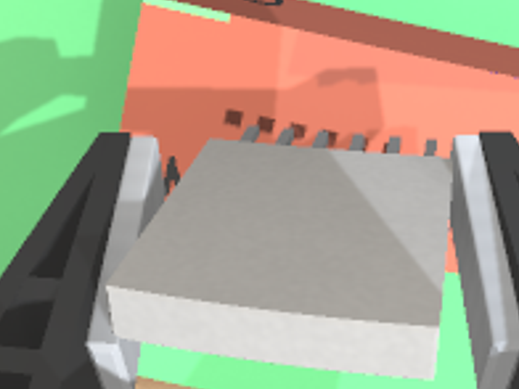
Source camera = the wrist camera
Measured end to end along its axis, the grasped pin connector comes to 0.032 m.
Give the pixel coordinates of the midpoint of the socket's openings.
[313, 135]
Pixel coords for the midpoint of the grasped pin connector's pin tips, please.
[341, 137]
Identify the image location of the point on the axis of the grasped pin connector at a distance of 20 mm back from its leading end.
[300, 246]
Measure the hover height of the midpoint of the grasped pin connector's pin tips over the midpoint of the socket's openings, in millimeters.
8.5
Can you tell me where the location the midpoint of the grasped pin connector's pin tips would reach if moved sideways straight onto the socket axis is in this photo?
[314, 174]
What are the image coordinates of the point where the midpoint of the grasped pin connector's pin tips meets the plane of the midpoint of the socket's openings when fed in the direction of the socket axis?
[338, 101]
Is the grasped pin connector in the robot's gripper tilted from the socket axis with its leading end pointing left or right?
right
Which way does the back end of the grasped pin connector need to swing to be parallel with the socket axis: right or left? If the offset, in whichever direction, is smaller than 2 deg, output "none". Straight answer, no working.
right
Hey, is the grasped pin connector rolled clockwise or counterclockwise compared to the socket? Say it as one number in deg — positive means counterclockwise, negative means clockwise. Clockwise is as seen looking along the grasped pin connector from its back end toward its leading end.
13.7
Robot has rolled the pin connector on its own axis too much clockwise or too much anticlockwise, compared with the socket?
anticlockwise
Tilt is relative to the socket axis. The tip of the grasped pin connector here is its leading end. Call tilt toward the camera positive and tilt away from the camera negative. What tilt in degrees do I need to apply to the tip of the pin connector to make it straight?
+2.5°
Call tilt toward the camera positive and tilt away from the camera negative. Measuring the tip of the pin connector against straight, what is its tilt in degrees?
-2.5°
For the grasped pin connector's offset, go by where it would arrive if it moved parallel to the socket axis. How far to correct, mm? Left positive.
2.9 mm
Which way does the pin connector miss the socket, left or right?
right
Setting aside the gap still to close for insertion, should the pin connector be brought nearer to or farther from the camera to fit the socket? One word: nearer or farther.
farther
